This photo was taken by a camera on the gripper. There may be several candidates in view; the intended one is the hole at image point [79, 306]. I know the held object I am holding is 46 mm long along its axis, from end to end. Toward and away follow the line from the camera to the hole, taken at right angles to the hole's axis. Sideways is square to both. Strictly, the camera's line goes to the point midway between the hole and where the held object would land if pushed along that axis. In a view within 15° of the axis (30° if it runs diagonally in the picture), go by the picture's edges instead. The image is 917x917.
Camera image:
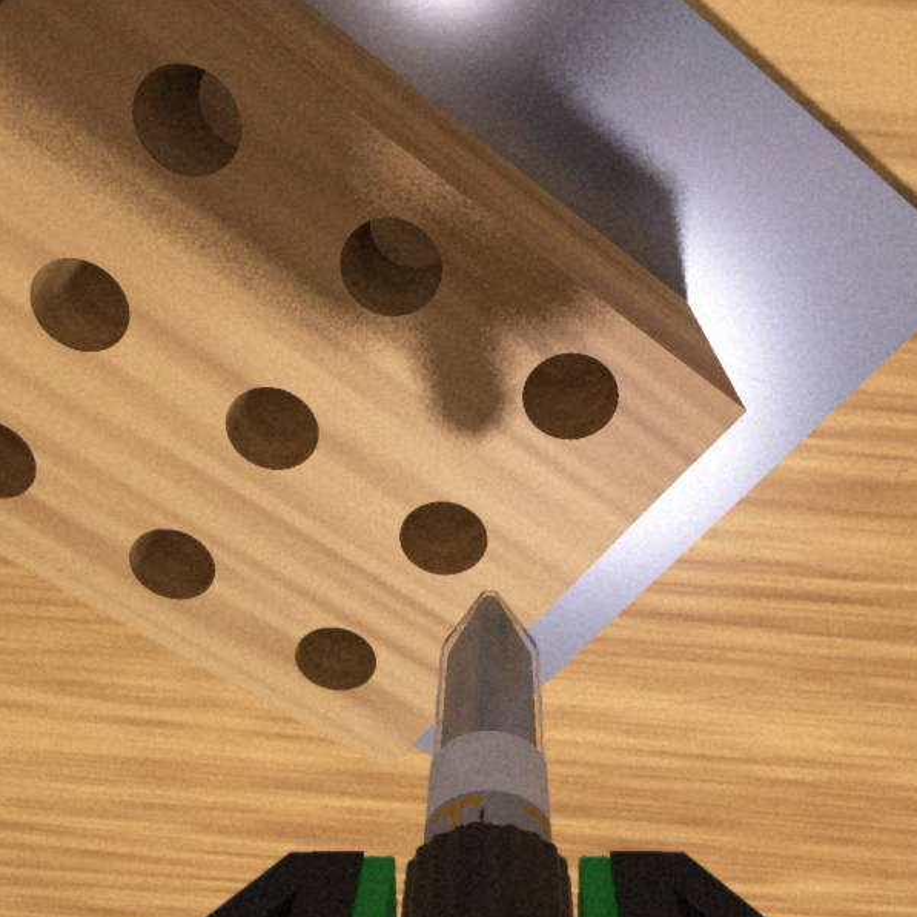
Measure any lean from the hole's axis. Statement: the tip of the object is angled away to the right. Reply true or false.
false
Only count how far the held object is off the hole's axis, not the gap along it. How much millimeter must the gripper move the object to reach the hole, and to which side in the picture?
56 mm to the left
